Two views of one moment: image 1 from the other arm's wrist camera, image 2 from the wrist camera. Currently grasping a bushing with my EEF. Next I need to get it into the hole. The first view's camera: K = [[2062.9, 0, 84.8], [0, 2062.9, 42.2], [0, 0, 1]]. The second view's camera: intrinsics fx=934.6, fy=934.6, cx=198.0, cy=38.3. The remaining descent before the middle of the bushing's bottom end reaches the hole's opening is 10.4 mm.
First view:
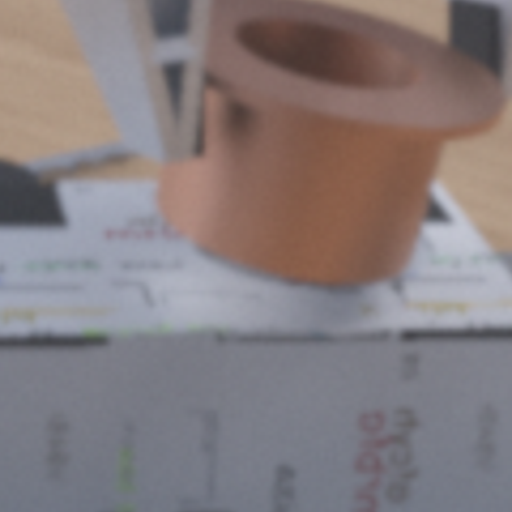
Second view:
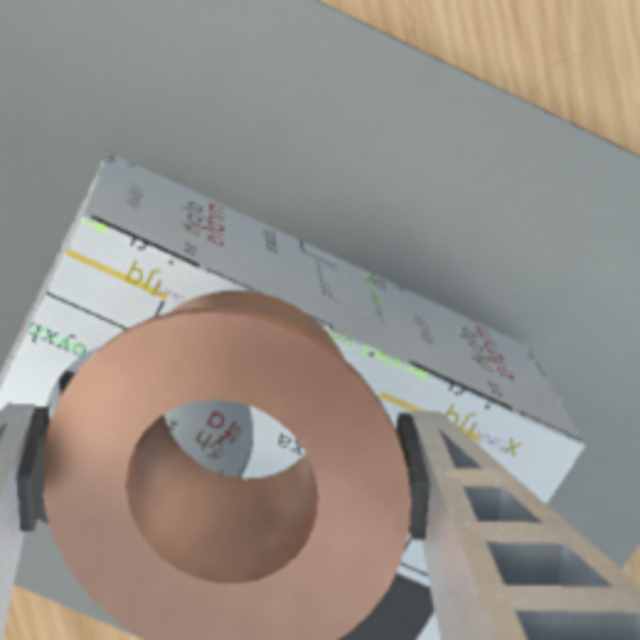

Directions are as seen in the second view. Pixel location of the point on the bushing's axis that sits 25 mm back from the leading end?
(221, 487)
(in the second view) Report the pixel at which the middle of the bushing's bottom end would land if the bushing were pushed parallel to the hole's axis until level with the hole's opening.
(240, 366)
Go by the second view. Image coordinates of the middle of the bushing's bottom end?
(241, 401)
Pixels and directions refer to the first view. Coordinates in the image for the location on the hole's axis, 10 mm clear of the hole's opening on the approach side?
(314, 177)
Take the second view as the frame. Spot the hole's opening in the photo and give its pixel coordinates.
(147, 432)
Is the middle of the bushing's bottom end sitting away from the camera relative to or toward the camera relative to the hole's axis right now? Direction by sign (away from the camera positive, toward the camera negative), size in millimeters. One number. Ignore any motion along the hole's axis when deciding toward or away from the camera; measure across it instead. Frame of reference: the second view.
-14
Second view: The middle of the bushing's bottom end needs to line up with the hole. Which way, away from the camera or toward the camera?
away
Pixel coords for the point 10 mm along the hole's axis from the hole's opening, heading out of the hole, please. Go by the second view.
(143, 469)
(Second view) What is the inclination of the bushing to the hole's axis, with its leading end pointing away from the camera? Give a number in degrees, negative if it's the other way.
6
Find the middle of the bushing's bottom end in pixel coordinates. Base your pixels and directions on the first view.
(283, 222)
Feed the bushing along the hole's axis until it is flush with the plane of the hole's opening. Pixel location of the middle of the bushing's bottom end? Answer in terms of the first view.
(279, 289)
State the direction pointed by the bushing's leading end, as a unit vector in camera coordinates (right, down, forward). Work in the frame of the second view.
[0.15, -0.10, 0.98]
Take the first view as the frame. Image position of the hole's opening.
(310, 238)
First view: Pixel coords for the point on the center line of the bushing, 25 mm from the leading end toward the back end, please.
(324, 61)
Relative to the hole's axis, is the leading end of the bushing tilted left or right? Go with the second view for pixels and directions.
right
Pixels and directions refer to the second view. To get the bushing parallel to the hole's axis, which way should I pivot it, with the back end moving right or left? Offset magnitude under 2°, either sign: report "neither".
right
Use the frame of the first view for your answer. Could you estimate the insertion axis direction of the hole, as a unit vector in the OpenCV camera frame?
[-0.03, 0.96, 0.29]
